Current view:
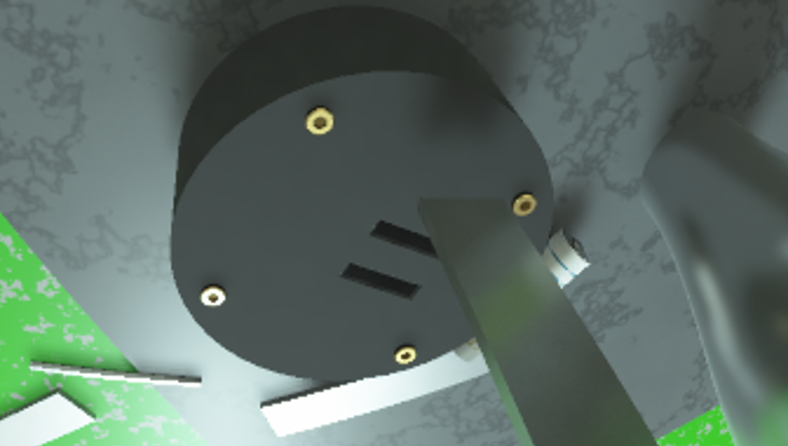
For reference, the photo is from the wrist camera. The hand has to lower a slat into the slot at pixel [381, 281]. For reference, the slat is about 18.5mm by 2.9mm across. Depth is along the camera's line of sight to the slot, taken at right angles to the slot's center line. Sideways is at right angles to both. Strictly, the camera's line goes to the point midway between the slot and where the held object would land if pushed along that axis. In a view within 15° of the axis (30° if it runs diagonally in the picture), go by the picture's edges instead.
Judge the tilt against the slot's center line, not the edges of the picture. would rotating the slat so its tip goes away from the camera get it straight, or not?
no
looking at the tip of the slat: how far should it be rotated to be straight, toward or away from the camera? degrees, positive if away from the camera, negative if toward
-5°
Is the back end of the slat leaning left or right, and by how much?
Right, 2°
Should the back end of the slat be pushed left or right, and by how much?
Left, 2°
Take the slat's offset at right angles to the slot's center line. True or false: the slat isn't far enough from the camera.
True
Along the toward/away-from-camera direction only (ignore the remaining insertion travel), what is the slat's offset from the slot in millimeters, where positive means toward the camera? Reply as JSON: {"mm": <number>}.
{"mm": 21.1}
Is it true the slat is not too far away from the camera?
Yes
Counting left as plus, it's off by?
-22.1 mm
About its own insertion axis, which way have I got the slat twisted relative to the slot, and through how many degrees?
Counterclockwise, through 21 degrees.
